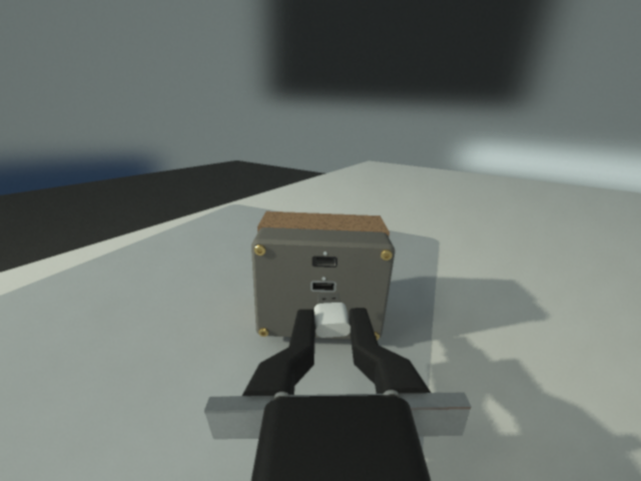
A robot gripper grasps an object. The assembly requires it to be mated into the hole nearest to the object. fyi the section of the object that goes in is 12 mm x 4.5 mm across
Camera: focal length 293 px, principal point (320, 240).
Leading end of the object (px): (328, 296)
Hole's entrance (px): (323, 286)
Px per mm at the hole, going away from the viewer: 1.4
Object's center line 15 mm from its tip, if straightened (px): (328, 313)
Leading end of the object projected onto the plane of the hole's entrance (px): (327, 286)
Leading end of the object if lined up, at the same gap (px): (323, 296)
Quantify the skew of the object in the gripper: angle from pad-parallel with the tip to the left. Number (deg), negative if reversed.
4
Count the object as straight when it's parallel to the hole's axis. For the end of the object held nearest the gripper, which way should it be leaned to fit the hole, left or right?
left
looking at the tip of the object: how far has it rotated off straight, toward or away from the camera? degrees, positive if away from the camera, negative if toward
+3°
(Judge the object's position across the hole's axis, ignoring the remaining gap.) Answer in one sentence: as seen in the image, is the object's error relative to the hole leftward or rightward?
Its error is rightward.
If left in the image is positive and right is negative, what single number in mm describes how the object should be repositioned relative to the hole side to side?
+2.6 mm
